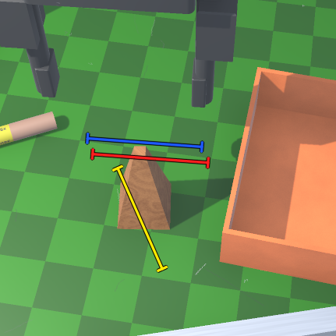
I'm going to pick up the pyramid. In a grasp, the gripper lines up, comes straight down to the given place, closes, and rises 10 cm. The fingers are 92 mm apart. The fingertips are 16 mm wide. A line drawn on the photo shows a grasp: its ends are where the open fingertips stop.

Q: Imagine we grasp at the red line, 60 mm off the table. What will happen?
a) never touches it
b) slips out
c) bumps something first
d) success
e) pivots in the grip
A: d
